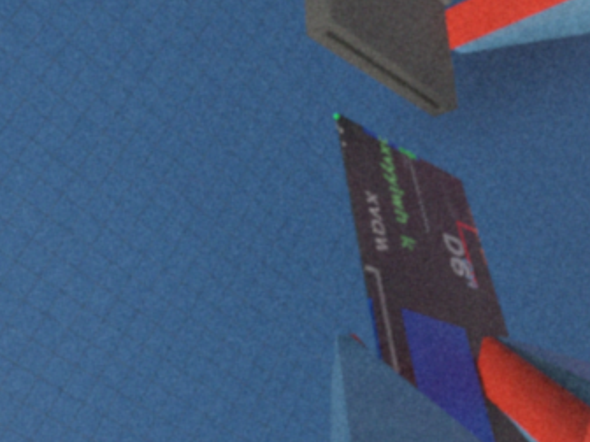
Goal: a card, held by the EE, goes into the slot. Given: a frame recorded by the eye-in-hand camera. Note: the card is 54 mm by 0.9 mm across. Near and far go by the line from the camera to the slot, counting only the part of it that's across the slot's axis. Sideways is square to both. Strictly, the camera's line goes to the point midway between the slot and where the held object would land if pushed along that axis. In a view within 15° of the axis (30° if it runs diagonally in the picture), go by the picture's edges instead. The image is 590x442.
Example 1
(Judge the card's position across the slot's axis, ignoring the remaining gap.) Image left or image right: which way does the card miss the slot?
Image right
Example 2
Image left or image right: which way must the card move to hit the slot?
Image left
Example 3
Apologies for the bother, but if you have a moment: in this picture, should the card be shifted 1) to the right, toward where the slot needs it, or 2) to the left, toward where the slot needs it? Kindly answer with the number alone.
2
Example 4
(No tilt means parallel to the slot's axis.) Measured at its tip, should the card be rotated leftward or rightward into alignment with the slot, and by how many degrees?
Rightward, 6°
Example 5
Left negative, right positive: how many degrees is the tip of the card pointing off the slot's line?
-6°
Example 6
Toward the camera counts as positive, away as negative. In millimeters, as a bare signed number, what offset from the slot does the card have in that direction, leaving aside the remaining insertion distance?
-20
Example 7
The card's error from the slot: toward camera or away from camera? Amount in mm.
Away from camera, 20 mm.
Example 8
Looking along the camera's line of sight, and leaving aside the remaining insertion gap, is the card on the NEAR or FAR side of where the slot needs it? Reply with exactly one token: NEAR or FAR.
FAR
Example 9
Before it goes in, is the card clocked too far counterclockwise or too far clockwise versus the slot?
counterclockwise
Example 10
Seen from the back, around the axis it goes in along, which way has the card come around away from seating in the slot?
Counterclockwise
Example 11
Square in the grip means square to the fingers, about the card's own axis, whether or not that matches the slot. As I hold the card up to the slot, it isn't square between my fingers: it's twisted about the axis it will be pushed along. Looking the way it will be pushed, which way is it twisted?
Clockwise
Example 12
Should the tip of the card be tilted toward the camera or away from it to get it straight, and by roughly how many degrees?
Toward the camera, 13°
